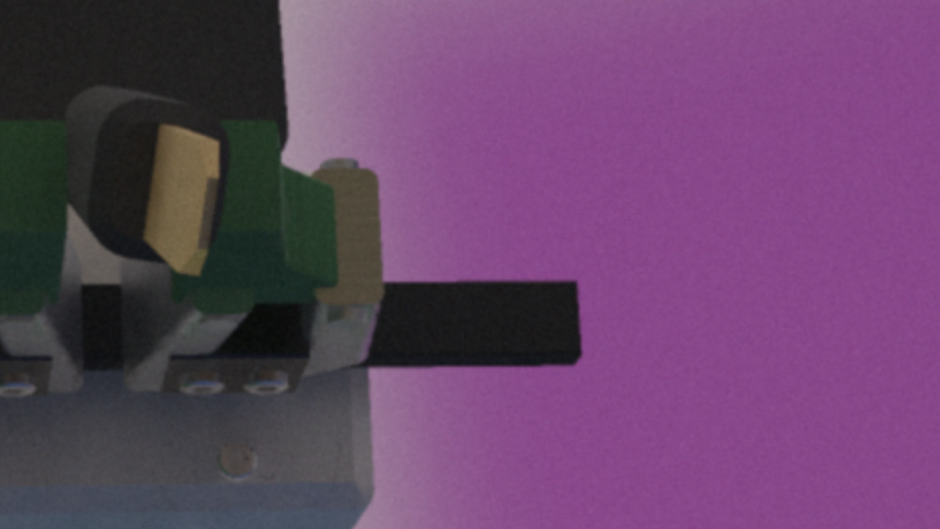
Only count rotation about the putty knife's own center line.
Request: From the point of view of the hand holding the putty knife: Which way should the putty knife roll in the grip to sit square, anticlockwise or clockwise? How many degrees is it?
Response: clockwise, 8°

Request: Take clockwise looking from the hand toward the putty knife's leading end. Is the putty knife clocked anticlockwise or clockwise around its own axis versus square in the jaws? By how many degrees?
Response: anticlockwise, 8°
